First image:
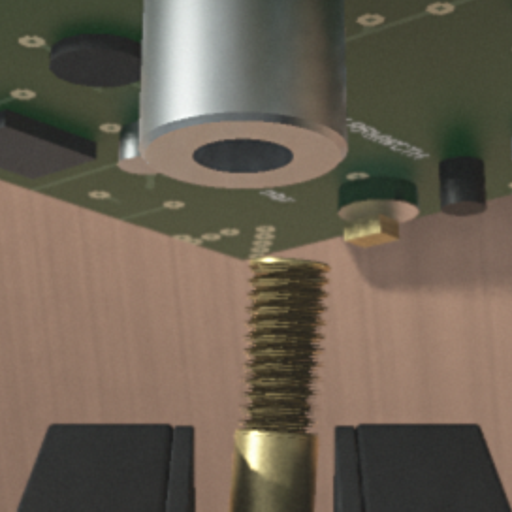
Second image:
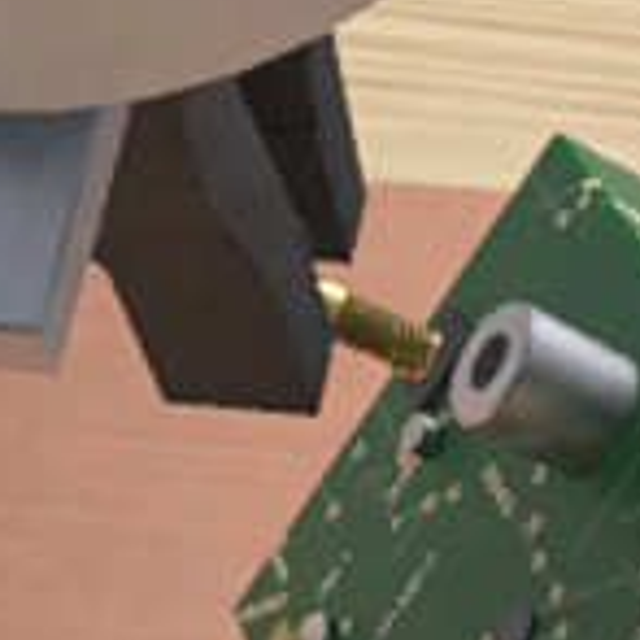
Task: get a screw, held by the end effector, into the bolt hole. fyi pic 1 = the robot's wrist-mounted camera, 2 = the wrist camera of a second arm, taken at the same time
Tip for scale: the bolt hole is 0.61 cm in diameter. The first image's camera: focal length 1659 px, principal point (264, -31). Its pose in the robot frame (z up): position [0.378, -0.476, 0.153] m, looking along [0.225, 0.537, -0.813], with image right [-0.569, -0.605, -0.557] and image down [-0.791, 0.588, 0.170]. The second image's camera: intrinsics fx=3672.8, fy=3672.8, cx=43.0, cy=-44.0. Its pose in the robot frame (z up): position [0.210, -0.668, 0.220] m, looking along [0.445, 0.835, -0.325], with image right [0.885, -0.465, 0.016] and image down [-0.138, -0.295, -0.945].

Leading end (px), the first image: (290, 262)
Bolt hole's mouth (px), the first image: (243, 156)
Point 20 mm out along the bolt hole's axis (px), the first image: (241, 500)
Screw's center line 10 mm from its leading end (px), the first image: (276, 439)
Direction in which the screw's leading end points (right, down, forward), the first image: [0.08, -0.96, 0.28]
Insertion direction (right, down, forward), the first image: [0.00, -0.90, 0.44]
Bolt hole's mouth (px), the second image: (489, 361)
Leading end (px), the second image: (426, 357)
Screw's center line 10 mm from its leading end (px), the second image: (329, 310)
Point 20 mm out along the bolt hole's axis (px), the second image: (311, 267)
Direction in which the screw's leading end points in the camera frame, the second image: [0.89, 0.44, 0.10]
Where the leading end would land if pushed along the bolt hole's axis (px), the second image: (483, 387)
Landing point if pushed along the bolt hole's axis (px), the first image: (289, 156)
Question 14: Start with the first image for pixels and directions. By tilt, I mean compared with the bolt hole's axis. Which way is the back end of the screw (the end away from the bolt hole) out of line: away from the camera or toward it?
Away from the camera
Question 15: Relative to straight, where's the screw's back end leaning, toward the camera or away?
It's leaning away from the camera.
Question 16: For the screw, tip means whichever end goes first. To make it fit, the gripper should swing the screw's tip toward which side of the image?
Left
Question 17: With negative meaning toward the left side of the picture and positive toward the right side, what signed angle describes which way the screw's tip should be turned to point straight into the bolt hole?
-5°
